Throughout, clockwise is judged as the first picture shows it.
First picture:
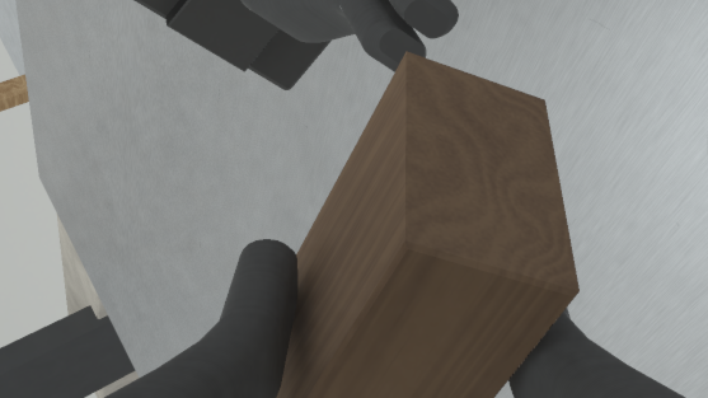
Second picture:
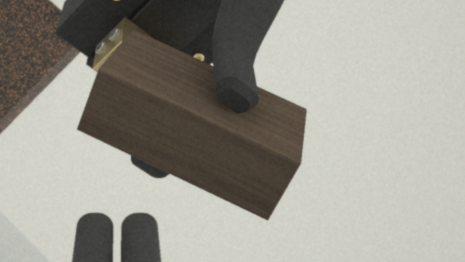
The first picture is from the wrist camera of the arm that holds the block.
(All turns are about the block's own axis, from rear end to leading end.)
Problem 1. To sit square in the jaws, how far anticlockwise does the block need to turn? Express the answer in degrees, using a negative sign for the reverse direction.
23
